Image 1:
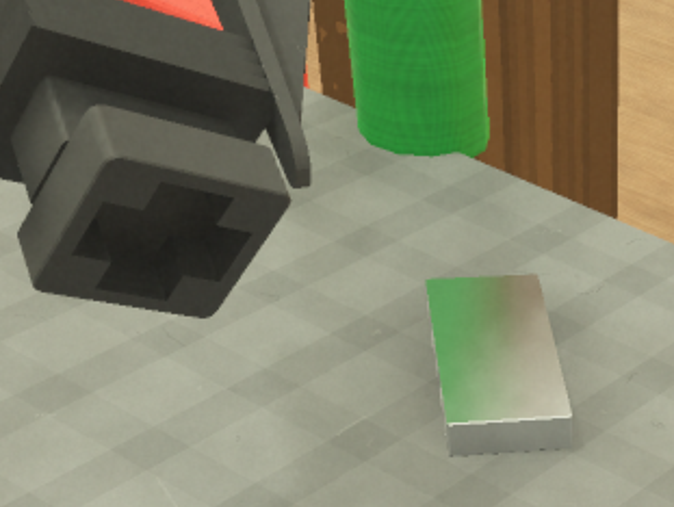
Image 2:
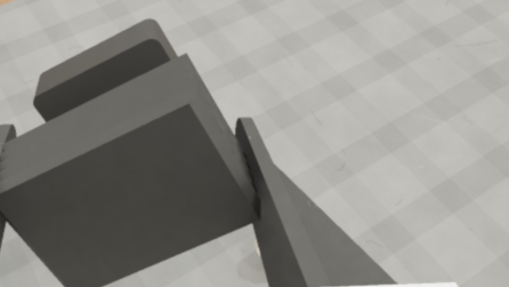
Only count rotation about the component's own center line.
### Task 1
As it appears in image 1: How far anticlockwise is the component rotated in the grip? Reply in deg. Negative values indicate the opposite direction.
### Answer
-28.4
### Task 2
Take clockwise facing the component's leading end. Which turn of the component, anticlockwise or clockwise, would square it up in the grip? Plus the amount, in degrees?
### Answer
anticlockwise, 28.4°
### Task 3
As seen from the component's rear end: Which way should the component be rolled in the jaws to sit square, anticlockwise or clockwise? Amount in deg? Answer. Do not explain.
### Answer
clockwise, 28.4°
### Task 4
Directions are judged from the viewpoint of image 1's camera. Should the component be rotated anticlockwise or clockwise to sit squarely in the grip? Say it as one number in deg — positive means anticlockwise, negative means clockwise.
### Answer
28.4
